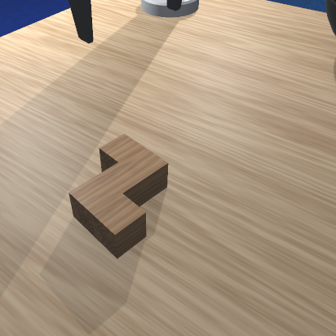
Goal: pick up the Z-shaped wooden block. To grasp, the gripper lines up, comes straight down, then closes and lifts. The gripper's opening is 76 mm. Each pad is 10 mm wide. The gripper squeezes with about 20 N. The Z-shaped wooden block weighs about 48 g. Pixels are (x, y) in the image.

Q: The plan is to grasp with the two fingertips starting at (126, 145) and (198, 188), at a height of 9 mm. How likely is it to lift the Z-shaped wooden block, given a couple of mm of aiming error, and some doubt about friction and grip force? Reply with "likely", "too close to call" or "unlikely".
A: unlikely
